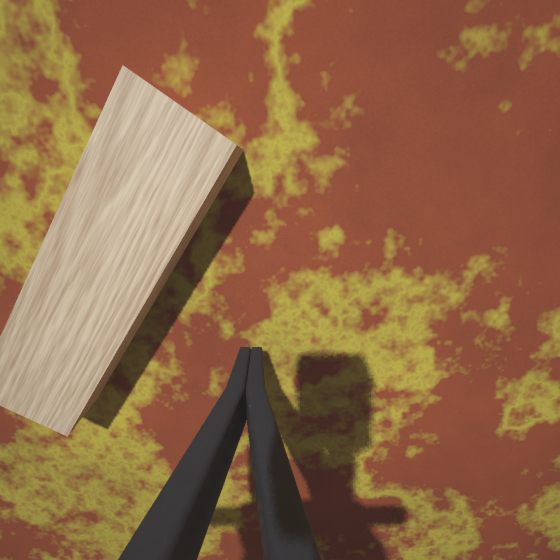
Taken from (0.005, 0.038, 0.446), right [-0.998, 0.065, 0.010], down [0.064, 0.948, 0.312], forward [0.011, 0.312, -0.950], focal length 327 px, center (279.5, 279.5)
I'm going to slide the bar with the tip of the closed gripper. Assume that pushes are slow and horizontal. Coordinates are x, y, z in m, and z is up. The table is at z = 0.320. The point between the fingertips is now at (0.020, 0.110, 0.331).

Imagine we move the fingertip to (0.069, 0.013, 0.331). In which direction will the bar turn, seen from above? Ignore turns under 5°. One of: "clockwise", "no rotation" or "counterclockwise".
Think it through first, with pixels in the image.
The push goes from (251, 364) to (66, 101).
In the image, it goes mostly up.
The center of mass is at (106, 274).
The push's line passes right of the center of mass.
Pushing up, right of the center of mass, turns it counterclockwise.
Answer: counterclockwise

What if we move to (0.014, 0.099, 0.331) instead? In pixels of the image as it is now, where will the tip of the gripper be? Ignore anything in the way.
(264, 338)

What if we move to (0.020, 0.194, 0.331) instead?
(267, 515)

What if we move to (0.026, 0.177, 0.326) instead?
(252, 479)

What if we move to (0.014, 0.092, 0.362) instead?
(257, 368)

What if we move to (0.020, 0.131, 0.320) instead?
(257, 391)

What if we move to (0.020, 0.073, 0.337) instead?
(240, 281)

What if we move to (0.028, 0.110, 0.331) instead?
(231, 365)
